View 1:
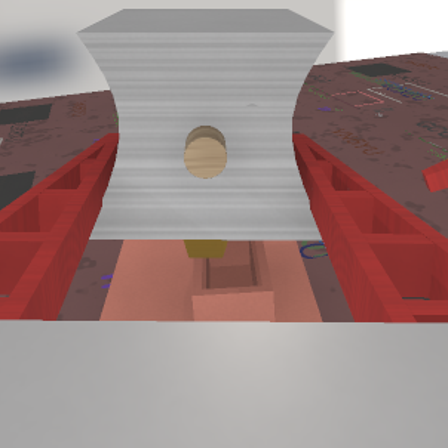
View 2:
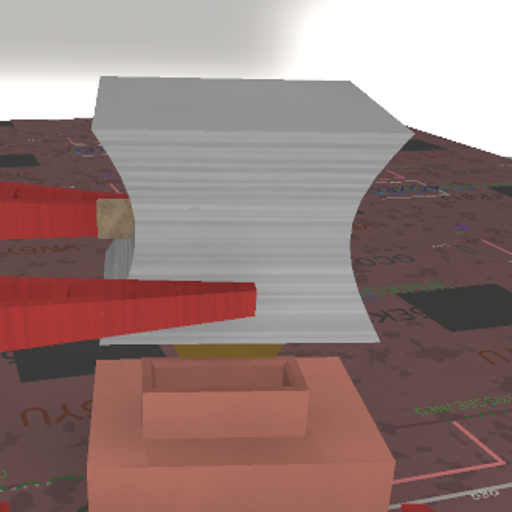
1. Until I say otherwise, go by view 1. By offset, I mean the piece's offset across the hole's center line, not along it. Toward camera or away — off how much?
1 mm away from the camera.

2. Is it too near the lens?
No

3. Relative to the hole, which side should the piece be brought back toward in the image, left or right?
Right

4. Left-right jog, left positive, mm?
-6 mm

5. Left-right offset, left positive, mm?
6 mm

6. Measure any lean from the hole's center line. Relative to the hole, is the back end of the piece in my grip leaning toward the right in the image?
Yes

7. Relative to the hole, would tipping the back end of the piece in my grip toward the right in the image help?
No
